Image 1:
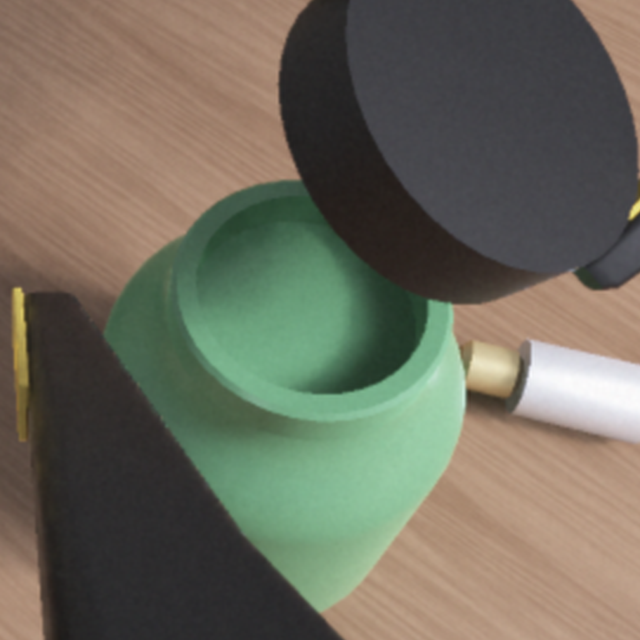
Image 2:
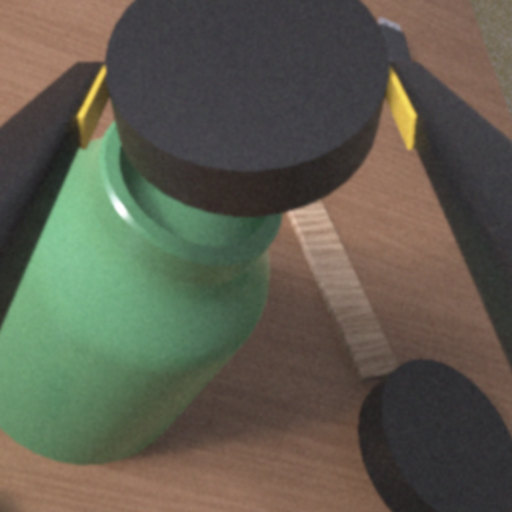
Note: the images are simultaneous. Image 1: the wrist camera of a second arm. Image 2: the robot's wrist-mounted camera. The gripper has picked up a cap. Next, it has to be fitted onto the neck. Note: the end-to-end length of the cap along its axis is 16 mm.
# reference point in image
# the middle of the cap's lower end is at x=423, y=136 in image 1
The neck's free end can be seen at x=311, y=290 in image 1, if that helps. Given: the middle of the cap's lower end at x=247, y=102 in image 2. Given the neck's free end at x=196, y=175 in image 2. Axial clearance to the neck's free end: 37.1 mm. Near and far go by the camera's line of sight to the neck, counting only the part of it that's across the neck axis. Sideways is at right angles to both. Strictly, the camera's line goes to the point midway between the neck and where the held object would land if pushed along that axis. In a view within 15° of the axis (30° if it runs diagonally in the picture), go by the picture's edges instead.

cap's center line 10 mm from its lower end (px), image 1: x=470, y=109
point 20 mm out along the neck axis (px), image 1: x=336, y=229
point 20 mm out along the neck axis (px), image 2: x=231, y=123
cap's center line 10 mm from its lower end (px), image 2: x=247, y=70
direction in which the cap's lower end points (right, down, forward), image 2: [0.00, 0.67, 0.74]
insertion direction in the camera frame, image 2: [-0.44, 0.70, 0.57]
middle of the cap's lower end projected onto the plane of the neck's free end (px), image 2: x=178, y=206
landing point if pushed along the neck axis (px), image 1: x=366, y=261
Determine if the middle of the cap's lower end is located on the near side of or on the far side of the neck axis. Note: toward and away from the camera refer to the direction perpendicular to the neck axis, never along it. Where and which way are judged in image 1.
far side
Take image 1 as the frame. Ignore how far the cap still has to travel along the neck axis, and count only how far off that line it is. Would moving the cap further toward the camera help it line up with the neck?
Yes
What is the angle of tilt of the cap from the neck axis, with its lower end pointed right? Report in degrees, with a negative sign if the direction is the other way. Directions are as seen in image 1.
-27.3
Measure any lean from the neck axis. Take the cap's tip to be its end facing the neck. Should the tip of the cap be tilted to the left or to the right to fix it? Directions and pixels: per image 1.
The tip should be tilted to the right.
